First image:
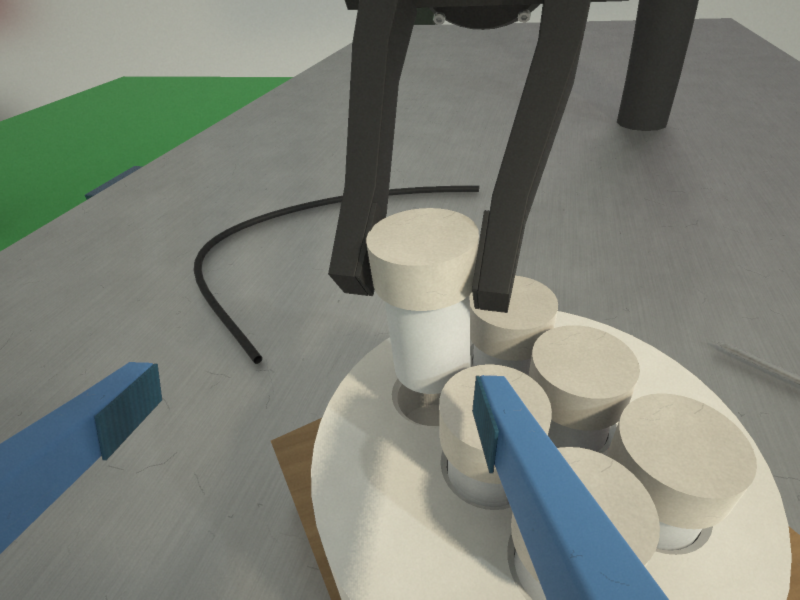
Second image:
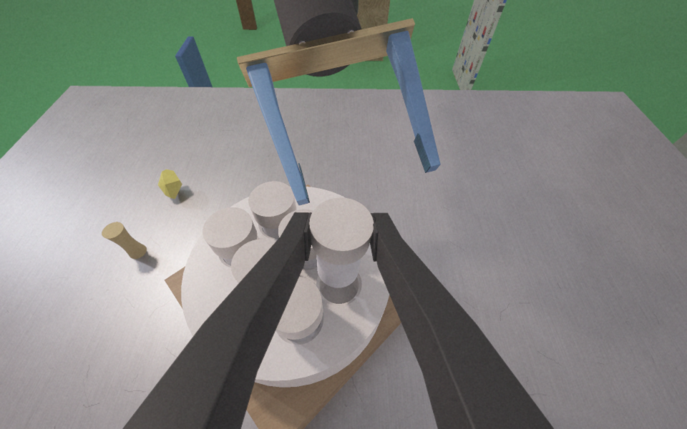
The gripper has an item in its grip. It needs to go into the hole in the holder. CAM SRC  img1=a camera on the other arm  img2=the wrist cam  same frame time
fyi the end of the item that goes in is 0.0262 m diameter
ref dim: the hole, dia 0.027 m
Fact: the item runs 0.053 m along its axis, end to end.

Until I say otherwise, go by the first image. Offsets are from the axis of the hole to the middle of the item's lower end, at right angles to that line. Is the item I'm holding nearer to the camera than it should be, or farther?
It's nearer than it should be.
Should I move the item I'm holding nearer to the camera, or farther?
I should move it farther.
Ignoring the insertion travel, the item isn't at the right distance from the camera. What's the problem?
It's too close to the camera.
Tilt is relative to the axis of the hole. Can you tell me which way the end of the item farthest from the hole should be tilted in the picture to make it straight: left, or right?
Right
